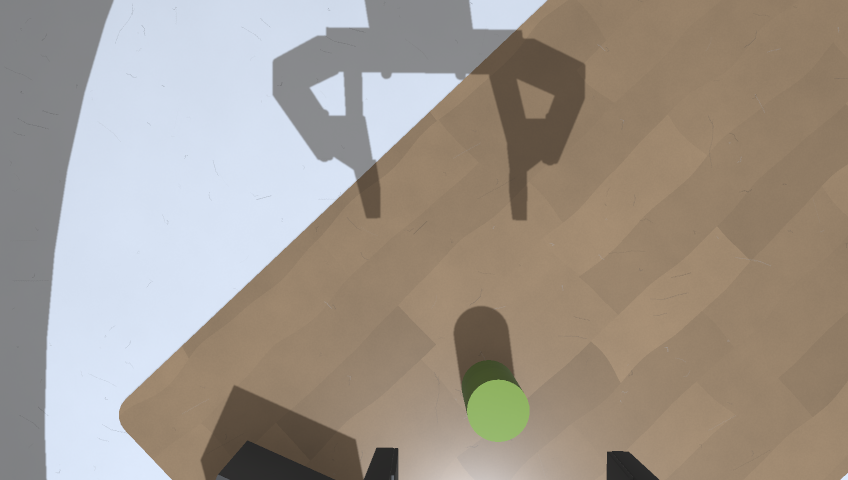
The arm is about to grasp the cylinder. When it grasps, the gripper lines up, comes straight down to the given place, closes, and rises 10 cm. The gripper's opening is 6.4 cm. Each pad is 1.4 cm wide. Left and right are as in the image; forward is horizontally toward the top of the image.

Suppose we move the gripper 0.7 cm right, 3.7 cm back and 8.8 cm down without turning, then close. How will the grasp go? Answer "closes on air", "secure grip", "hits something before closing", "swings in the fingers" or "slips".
closes on air

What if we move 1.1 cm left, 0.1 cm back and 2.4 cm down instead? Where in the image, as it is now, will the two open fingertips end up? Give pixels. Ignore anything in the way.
[371, 440] and [551, 442]

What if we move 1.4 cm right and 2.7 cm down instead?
[441, 435] and [618, 438]
